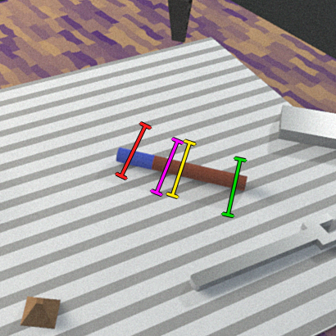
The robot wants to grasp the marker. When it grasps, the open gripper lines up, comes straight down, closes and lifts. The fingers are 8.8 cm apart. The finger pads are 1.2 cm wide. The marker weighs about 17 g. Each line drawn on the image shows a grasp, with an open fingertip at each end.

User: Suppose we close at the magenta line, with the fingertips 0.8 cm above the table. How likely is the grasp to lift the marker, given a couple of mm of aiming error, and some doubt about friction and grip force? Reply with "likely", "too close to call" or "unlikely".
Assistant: likely
